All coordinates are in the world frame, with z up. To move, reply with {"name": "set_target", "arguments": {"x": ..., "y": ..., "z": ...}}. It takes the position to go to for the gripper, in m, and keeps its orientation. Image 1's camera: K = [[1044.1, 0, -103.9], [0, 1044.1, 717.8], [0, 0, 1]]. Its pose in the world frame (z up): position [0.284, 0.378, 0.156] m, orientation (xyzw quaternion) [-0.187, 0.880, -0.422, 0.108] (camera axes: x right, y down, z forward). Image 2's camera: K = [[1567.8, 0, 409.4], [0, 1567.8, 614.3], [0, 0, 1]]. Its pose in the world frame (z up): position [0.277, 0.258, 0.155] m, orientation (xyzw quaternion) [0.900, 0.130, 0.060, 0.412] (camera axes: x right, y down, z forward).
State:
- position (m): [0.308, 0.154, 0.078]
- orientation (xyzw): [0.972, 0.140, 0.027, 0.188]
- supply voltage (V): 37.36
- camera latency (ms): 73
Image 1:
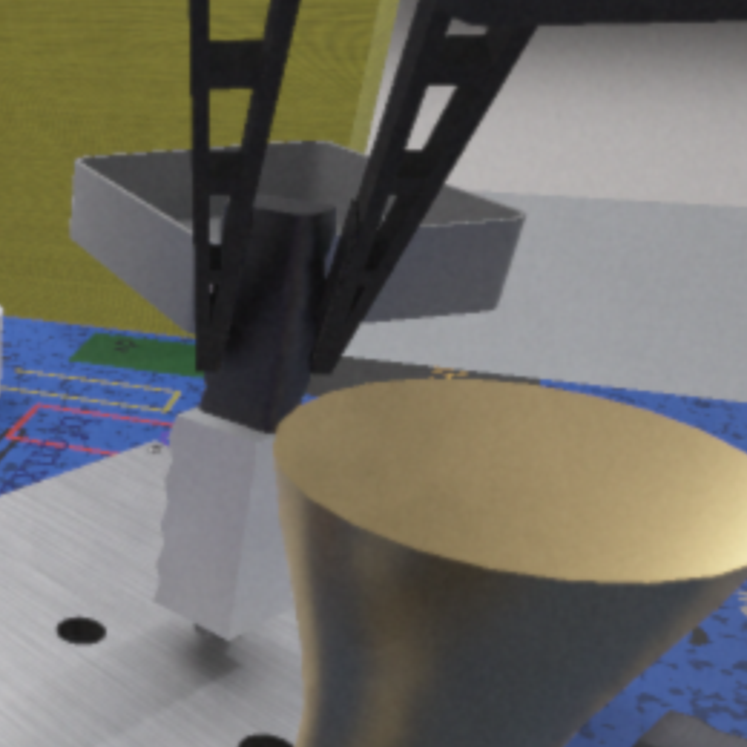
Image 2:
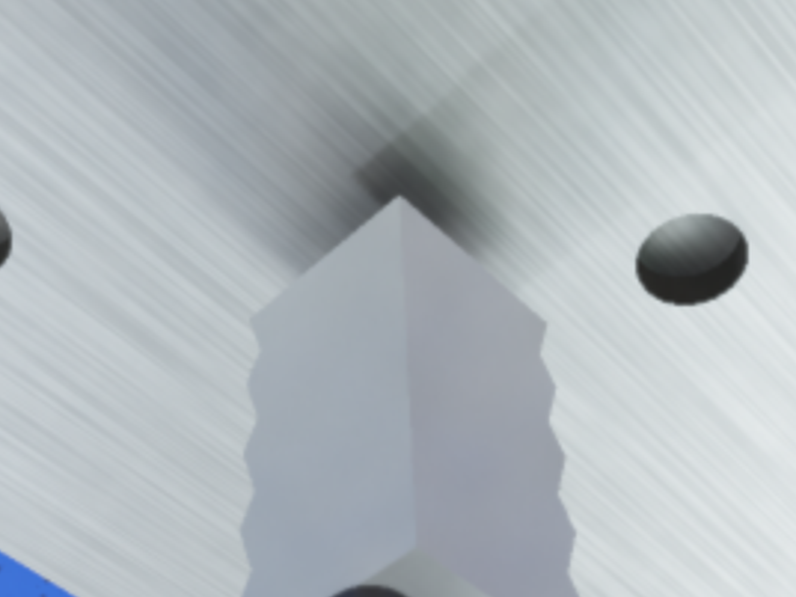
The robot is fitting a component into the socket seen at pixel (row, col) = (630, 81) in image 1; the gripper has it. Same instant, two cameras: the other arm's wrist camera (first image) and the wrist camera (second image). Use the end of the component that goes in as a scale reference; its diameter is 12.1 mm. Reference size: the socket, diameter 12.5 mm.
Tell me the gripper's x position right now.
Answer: 0.308 m
